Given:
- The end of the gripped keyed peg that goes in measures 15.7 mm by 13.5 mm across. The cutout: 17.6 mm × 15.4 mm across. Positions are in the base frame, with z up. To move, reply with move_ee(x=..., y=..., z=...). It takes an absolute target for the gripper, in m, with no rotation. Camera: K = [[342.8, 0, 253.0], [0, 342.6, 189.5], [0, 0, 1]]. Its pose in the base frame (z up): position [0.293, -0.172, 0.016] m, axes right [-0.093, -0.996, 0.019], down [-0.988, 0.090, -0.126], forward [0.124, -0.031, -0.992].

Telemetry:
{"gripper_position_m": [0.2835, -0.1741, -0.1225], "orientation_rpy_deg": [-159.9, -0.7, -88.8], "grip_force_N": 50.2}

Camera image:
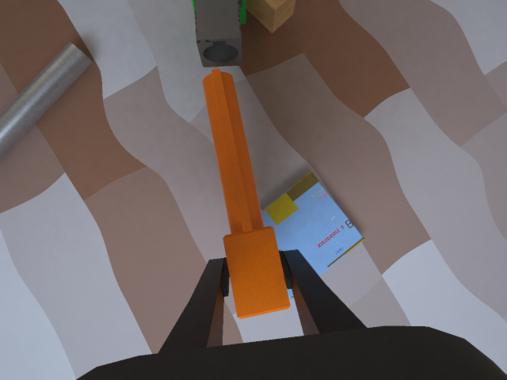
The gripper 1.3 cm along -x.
move_ee(x=0.2705, y=-0.1741, z=-0.1225)
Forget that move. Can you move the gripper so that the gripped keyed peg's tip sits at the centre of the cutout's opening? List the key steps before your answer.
Now at [0.2835, -0.1741, -0.1225]
Move by [0.0121, -0.0023, 0.0003]
x: 0.2835 + 0.0121 = 0.2956
y: -0.1741 - 0.0023 = -0.1764
z: -0.1225 + 0.0003 = -0.1222
Answer: move_ee(x=0.2956, y=-0.1764, z=-0.1222)
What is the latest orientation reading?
[-159.9, -0.7, -88.8]
